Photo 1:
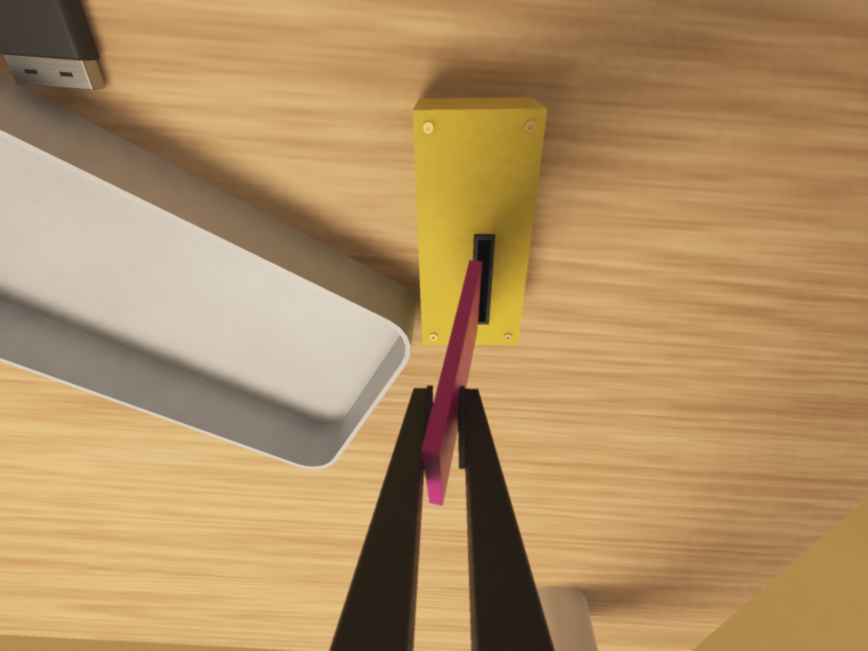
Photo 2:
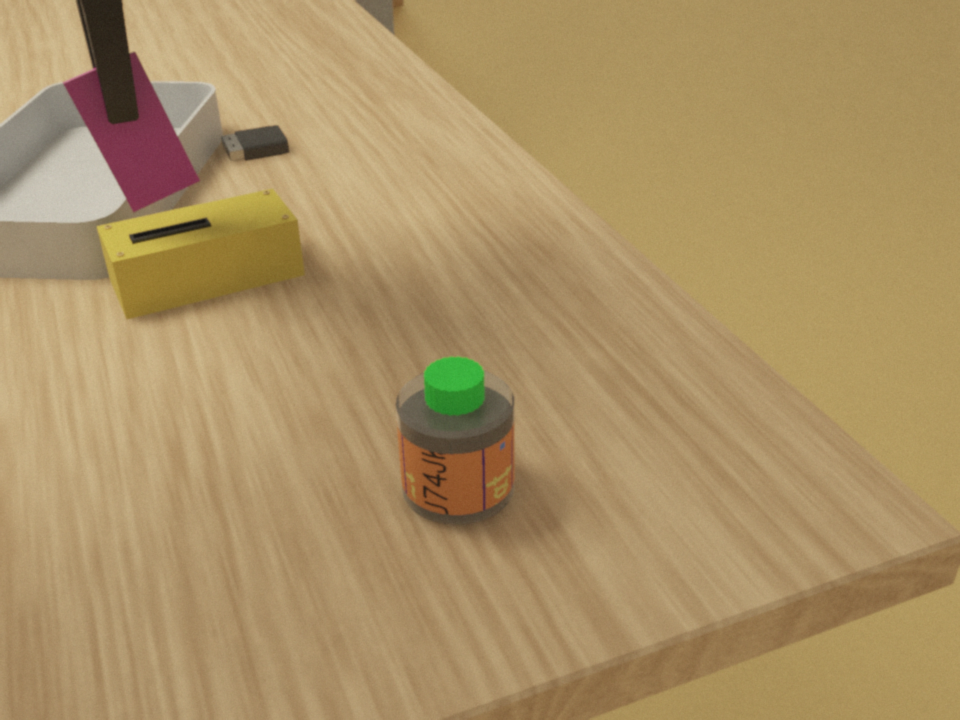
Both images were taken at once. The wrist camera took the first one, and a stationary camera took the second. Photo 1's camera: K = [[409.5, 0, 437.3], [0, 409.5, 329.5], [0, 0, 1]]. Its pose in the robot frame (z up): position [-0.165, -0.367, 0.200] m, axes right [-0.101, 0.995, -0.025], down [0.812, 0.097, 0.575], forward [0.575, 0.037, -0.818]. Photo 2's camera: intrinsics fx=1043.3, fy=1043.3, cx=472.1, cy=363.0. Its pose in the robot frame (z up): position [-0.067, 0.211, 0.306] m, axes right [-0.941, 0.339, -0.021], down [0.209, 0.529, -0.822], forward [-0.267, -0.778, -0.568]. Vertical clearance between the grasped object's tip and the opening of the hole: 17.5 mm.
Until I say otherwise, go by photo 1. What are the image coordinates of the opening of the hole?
(482, 283)
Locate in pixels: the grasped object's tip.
(473, 299)
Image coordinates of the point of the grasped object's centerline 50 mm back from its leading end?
(450, 405)
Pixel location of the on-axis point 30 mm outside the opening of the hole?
(487, 321)
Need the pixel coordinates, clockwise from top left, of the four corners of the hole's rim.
(478, 239), (491, 239), (485, 322), (474, 322)
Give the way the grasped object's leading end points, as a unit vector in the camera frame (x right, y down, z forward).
[0.21, -0.75, 0.63]
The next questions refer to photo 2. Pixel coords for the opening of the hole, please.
(170, 228)
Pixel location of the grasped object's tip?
(166, 195)
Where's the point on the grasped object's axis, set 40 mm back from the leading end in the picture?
(131, 129)
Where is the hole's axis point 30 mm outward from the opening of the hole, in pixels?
(159, 179)
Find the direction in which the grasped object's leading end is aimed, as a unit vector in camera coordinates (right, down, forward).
[0.32, 0.81, 0.49]
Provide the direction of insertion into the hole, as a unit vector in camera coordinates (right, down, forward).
[0.02, 0.82, 0.57]
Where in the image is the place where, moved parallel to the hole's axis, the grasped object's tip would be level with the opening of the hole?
(172, 224)
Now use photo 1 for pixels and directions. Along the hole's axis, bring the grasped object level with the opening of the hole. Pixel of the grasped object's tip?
(471, 278)
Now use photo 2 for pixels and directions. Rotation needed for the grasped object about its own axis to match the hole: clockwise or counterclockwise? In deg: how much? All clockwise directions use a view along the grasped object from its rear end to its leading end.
Counterclockwise, 1°
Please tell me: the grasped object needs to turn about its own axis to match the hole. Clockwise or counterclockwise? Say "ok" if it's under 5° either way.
ok
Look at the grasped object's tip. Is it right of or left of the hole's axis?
Right
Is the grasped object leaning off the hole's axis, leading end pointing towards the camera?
Yes
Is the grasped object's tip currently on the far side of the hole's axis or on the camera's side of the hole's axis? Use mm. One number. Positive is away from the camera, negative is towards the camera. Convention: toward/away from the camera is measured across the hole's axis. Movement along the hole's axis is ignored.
4.9
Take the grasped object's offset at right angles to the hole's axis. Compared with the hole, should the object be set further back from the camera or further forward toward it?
Further forward
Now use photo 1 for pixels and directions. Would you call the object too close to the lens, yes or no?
Yes
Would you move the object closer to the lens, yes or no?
No
